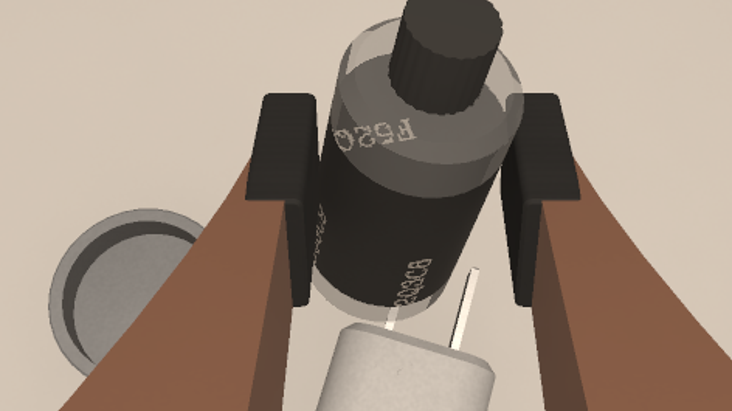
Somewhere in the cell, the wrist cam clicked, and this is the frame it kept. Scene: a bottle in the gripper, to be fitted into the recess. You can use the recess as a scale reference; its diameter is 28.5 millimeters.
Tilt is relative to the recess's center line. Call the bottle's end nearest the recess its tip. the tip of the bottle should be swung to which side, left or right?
right
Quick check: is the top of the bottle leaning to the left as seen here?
No.
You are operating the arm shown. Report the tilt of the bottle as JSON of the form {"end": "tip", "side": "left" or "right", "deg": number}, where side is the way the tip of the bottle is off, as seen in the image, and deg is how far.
{"end": "tip", "side": "left", "deg": 6.2}
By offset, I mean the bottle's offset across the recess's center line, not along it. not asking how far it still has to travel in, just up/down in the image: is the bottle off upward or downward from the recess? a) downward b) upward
b
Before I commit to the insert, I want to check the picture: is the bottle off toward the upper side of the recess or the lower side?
It's off toward the upper side in the picture.
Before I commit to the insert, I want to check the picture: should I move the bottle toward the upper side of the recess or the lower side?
Move it toward the lower side in the picture.
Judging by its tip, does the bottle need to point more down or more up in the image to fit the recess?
up
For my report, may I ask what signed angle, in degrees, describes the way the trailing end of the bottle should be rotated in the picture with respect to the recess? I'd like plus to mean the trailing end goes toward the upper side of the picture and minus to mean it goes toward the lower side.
-15.8°
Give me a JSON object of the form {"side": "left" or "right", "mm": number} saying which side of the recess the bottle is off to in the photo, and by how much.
{"side": "right", "mm": 42}
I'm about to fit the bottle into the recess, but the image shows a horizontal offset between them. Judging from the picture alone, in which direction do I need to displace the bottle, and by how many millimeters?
Left, 42 mm.
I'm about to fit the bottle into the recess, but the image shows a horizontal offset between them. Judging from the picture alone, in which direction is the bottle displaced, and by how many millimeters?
Right, 42 mm.
